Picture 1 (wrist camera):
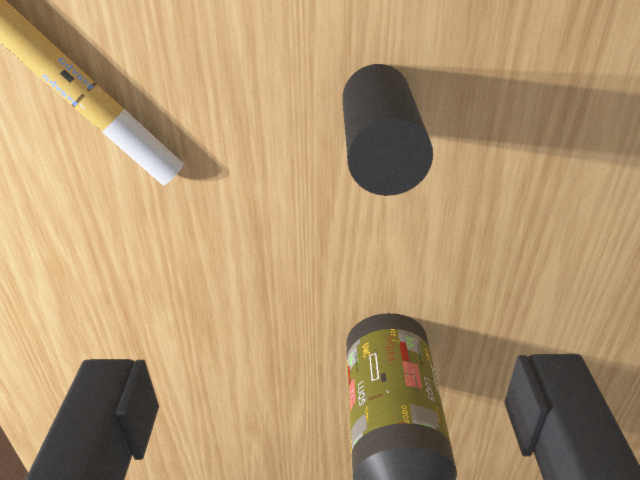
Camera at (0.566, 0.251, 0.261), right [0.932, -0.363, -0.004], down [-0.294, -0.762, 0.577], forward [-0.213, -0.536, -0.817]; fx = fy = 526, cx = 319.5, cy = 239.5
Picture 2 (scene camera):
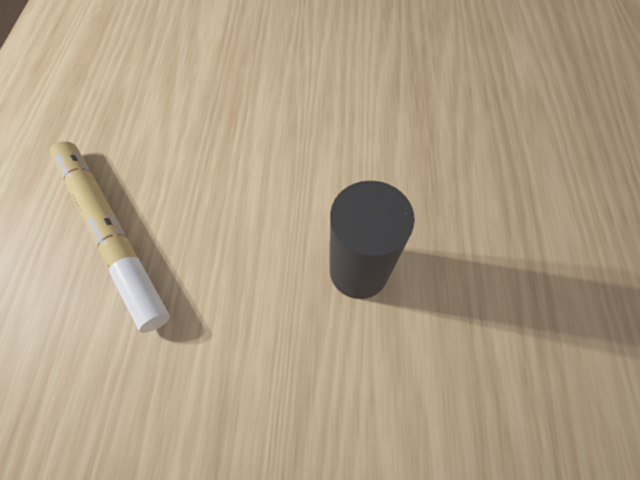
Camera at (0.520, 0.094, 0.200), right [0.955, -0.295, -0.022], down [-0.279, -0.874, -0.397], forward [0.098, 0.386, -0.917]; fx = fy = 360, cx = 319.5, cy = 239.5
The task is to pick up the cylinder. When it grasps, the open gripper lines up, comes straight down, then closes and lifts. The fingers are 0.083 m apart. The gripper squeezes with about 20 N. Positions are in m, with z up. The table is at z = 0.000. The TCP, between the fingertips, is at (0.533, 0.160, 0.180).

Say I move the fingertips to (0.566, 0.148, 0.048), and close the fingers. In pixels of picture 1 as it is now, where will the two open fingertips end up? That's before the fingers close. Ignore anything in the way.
(312, 140) and (503, 136)

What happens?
It's held firmly, and lifts cleanly.

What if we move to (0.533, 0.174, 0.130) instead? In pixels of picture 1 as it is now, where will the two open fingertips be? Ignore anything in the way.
(173, 219) and (452, 215)
